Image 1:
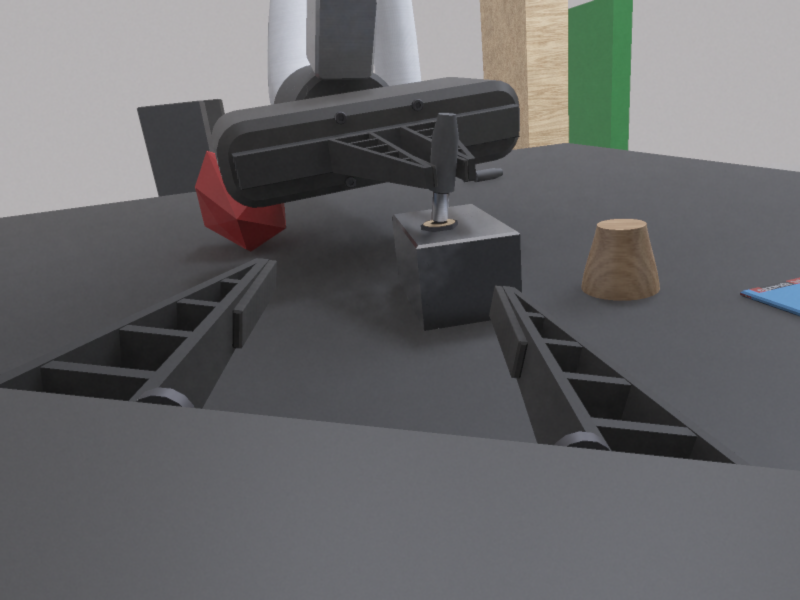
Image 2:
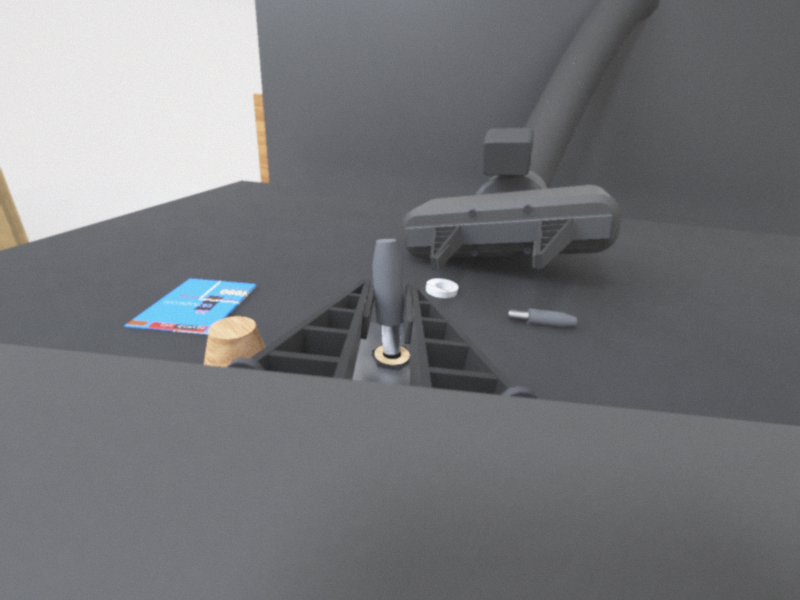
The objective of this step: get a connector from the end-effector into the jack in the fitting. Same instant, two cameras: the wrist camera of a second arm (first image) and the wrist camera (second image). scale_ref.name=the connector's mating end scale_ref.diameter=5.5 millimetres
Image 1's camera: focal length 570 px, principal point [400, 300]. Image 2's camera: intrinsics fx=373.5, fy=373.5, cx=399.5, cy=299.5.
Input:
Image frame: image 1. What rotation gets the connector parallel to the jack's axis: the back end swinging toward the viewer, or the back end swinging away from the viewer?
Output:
away
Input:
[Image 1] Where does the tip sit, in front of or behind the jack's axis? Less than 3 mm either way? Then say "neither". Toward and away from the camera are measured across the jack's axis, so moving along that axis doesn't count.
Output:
neither
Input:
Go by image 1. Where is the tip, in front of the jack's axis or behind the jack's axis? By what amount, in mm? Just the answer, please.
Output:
0.0 mm
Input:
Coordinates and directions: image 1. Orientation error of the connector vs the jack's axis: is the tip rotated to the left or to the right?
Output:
left
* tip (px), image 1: [439, 221]
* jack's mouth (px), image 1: [439, 222]
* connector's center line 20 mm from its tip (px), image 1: [443, 162]
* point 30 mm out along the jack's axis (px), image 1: [431, 132]
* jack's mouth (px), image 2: [392, 354]
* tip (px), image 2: [392, 352]
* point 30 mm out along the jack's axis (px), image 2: [398, 264]
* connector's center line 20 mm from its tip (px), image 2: [388, 292]
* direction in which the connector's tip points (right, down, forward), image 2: [0.04, 0.94, 0.33]
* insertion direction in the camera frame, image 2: [-0.07, 0.89, 0.45]
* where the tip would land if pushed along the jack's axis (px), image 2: [392, 354]
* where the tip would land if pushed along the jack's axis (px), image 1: [439, 222]
